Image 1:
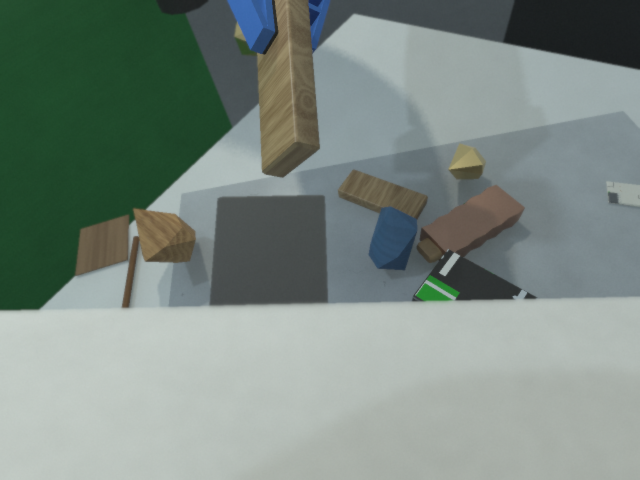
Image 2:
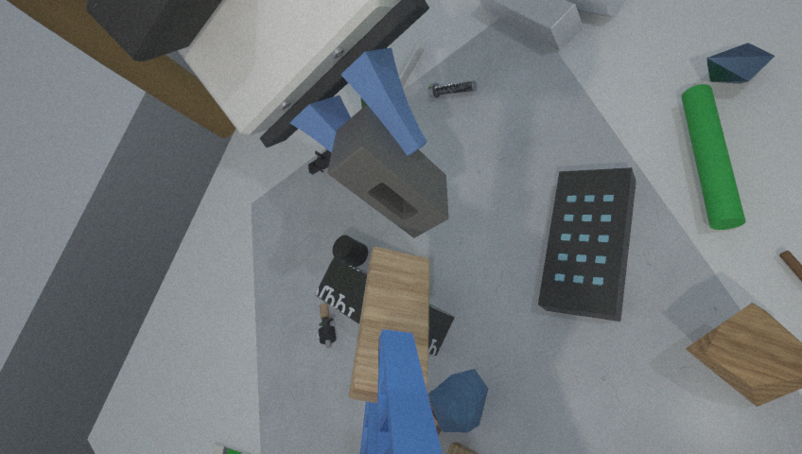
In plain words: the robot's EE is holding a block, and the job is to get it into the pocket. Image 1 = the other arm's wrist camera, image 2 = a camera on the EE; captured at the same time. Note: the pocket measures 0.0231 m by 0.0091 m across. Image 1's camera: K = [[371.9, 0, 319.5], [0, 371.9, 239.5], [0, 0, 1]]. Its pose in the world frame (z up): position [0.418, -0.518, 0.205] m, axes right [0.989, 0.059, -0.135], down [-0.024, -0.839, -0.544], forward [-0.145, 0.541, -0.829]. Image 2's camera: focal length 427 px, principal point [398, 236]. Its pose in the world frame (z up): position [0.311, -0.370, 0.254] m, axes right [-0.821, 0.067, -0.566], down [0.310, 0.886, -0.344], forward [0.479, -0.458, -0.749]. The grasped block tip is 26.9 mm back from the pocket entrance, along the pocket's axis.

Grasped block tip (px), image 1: [289, 163]
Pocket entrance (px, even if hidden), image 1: [287, 242]
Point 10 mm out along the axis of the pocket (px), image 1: [287, 208]
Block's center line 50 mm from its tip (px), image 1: [281, 24]
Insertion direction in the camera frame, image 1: [0.02, 0.94, -0.33]
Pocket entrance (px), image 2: [393, 202]
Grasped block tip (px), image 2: [399, 258]
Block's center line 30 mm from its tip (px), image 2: [394, 322]
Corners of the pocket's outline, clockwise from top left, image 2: [366, 192], [382, 181], [419, 211], [404, 221]
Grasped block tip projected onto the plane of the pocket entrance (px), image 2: [401, 208]
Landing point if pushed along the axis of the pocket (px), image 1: [289, 248]

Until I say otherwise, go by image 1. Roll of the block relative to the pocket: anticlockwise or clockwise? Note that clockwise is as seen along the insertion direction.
Anticlockwise

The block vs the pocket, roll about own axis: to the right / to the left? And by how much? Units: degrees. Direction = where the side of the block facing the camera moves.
Right, 33.2°

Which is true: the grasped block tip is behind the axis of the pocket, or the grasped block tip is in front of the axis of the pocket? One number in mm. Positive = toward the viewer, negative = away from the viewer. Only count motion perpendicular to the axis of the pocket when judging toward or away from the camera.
-5.0

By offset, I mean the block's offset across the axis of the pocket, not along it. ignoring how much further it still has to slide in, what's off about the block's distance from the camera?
it's too far

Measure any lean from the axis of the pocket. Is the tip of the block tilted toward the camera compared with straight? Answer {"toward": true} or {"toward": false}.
{"toward": false}

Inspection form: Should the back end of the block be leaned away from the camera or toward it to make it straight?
The back end should be leaned 5.3° away from the camera.

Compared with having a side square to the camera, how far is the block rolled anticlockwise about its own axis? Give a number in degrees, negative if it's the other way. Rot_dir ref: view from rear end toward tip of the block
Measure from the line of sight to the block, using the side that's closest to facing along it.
+30.4

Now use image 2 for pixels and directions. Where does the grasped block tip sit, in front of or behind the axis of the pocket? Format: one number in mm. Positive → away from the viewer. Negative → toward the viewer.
+3.6
